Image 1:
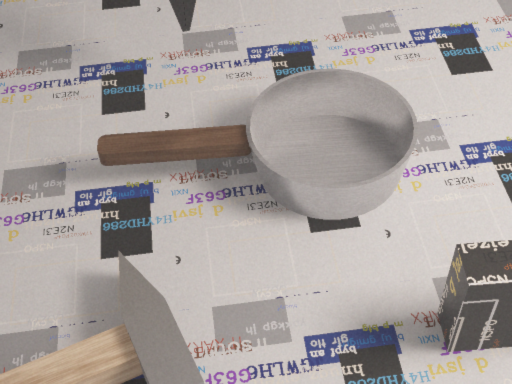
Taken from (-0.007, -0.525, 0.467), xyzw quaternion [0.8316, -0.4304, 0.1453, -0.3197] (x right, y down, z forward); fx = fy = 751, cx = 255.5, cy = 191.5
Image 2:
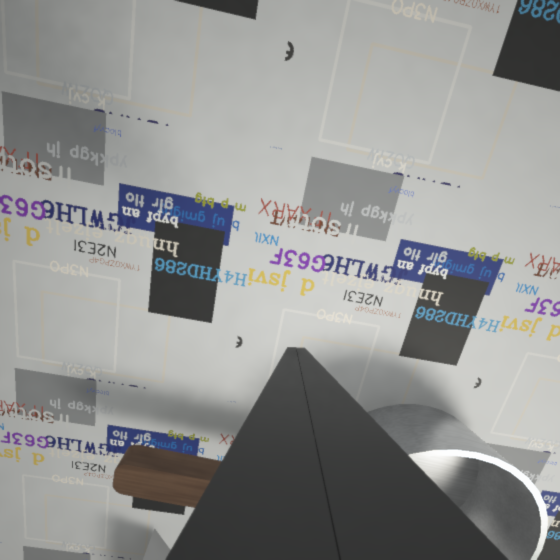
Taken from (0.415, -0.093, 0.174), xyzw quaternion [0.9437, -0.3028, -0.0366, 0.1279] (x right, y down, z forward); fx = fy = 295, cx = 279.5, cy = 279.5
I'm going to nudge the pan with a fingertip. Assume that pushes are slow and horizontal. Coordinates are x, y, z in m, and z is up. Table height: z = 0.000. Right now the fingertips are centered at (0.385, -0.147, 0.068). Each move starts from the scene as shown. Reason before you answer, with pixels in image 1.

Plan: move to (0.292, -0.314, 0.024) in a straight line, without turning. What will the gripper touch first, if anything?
Path of the gripper's tip: (185, 28) to (282, 211)
Height above the table: 0.068 m to 0.024 m
After 0.111 m, a finger hits the pan at (239, 124).
Answer: The pan

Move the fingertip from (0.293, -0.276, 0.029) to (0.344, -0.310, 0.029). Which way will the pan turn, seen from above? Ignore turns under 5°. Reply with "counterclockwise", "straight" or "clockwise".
Center of mass: (319, 150)
Path: (243, 185) to (314, 164)
Looking along the push, its line passes 0.023 m right of the center of mass.
Pushing on the right turns it counterclockwise.
Answer: counterclockwise

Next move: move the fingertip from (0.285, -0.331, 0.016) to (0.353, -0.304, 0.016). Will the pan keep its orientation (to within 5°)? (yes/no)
Center of mass: (319, 150)
Path: (294, 233) to (314, 165)
The line of the push goes through the center of mass.
That leaves almost no lever to turn it.
Answer: yes

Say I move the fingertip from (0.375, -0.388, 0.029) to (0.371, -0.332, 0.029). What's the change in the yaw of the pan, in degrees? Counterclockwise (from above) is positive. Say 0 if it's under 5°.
Center of mass: (319, 150)
Path: (420, 181) to (356, 155)
Looking along the push, its line passes 0.001 m right of the center of mass.
That leaves almost no lever to turn it.
Answer: 0

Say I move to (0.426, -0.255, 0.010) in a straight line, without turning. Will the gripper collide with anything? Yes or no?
Path of the gripper's tip: (185, 28) to (312, 98)
Height above the table: 0.068 m to 0.010 m
After 0.117 m, a finger hits the pan at (306, 70).
Answer: Yes

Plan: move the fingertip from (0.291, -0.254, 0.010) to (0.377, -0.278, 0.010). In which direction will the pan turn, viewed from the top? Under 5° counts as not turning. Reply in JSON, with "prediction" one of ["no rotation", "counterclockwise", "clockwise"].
Center of mass: (319, 150)
Path: (220, 190) to (304, 140)
Looking along the push, its line passes 0.023 m left of the center of mass.
Pushing on the left turns it clockwise.
Answer: {"prediction": "clockwise"}

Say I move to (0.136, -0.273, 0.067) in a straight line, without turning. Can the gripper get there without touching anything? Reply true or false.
Path of the gripper's tip: (185, 28) to (89, 295)
Height above the table: 0.068 m to 0.067 m
Nothing is in the way.
Answer: true

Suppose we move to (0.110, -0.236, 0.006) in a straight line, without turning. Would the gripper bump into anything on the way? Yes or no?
Path of the gripper's tip: (185, 28) to (41, 345)
Height above the table: 0.068 m to 0.006 m
After 0.118 m, a finger hits the pan at (133, 142).
Answer: Yes
